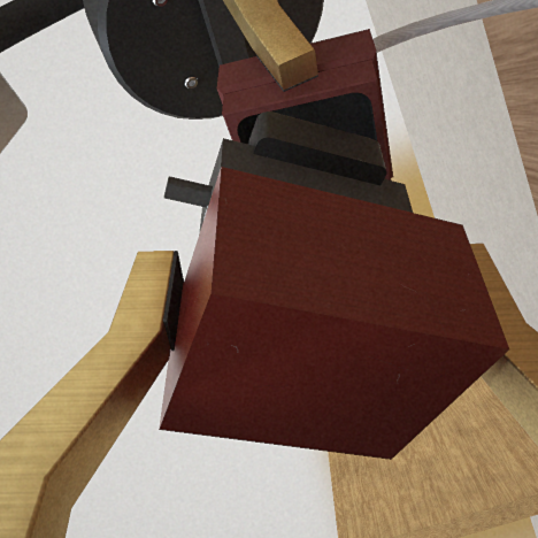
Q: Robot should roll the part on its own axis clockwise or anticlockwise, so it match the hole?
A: anticlockwise

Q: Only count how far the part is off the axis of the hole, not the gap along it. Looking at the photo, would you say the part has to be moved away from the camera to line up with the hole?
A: Yes

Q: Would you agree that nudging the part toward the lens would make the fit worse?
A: Yes

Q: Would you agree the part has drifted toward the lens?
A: Yes

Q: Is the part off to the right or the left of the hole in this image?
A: The left

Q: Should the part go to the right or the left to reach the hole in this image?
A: The right

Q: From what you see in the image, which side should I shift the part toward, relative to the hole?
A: The right

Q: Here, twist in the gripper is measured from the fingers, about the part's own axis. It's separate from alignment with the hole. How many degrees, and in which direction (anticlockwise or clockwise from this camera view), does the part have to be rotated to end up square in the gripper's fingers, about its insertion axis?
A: 19°, anticlockwise

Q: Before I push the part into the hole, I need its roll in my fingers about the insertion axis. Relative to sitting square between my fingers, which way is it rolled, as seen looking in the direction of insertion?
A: Clockwise

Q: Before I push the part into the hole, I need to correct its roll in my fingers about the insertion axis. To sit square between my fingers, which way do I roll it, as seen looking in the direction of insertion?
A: Counterclockwise
